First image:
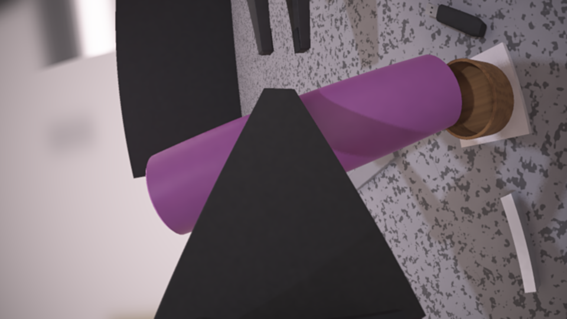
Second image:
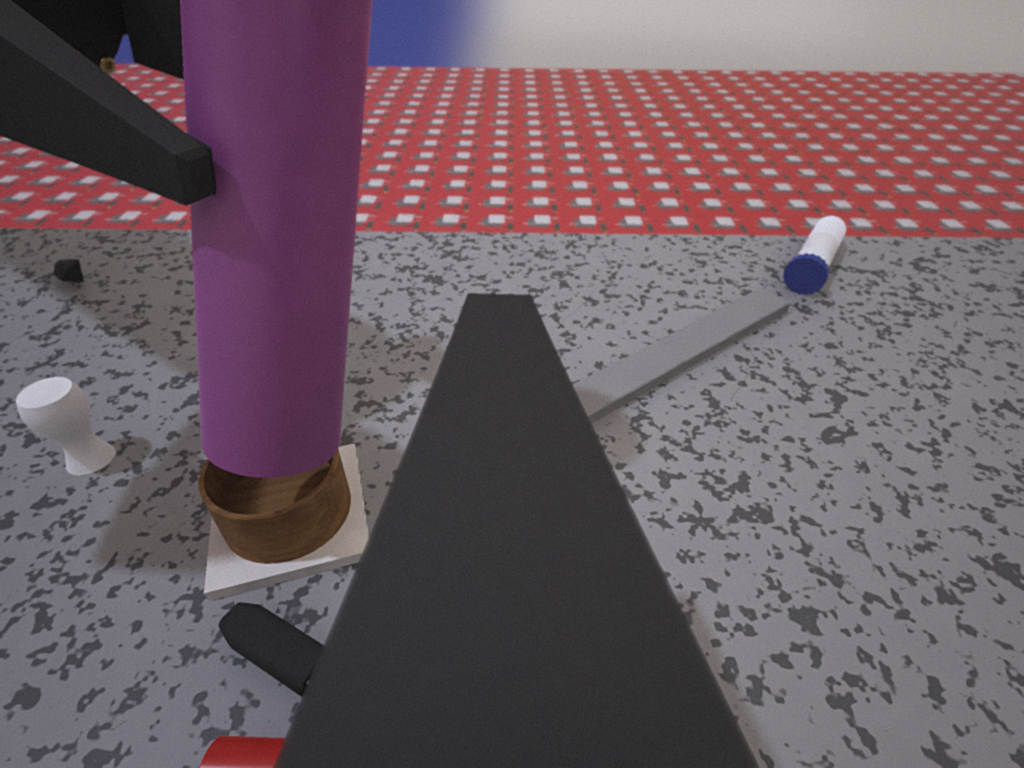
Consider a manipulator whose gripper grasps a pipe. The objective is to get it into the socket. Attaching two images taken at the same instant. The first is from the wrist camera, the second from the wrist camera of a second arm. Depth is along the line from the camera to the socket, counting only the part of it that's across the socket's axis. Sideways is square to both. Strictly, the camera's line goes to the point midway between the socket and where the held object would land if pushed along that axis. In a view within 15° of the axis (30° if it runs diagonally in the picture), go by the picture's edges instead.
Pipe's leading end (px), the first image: [435, 91]
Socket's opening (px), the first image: [462, 99]
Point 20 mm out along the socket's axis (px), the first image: [440, 99]
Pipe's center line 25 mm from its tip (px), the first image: [397, 105]
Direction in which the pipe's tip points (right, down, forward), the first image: [0.93, -0.36, 0.03]
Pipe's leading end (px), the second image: [273, 439]
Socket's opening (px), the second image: [270, 463]
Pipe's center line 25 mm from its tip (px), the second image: [275, 366]
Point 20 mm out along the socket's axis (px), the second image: [252, 420]
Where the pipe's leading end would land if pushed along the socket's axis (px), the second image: [286, 473]
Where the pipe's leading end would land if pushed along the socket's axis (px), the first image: [452, 91]
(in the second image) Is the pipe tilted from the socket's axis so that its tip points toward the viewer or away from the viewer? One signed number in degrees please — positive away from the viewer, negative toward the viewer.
-7
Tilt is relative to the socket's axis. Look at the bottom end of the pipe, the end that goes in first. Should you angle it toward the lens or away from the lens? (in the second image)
away
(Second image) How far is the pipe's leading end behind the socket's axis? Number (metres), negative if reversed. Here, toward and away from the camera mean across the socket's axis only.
-0.007
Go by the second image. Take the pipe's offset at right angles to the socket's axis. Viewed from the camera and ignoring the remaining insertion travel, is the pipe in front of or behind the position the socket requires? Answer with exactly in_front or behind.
in_front
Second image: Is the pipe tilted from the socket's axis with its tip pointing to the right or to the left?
Left
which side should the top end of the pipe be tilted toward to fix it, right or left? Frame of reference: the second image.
left
